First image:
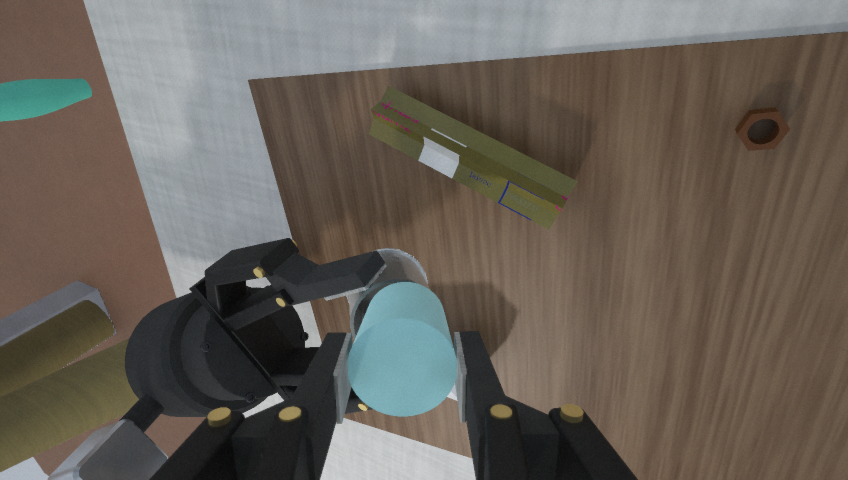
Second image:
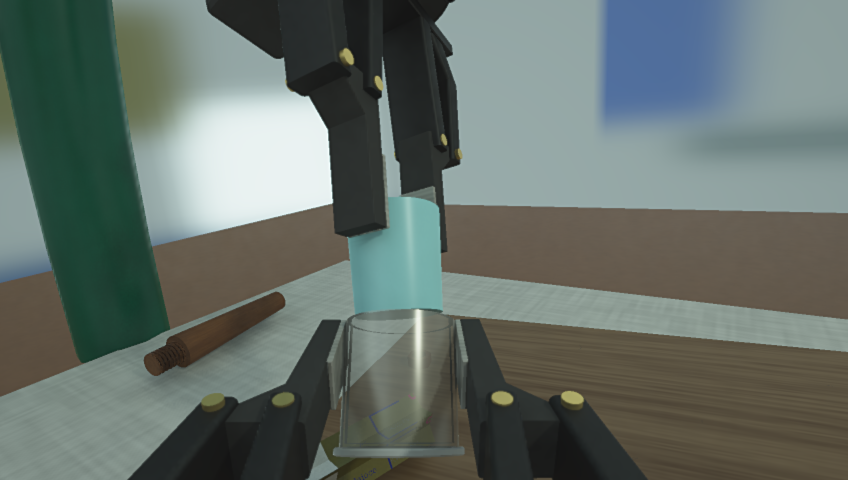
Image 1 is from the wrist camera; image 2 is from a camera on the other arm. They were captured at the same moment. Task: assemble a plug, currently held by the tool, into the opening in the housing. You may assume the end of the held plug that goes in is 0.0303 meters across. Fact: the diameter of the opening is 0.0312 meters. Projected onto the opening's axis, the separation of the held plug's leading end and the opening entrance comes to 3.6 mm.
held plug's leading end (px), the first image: (405, 318)
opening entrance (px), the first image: (395, 322)
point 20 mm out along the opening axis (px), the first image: (402, 347)
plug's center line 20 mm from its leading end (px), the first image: (403, 344)
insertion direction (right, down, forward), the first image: [-0.16, -0.27, 0.95]
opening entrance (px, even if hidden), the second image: (400, 322)
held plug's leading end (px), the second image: (399, 314)
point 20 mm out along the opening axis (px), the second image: (401, 263)
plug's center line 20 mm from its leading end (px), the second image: (395, 255)
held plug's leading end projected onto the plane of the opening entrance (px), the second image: (399, 325)
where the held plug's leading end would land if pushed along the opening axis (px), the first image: (404, 314)
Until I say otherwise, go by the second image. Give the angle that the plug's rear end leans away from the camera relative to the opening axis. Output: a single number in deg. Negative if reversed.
-8
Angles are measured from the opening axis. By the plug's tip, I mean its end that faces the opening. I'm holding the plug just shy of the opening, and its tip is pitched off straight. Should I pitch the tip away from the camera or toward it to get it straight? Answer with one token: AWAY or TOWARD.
TOWARD
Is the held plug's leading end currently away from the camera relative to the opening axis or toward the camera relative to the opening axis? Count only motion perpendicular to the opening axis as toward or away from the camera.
away
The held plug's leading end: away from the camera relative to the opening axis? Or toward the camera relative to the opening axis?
away
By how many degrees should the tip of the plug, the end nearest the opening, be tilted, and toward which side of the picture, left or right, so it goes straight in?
4° to the left
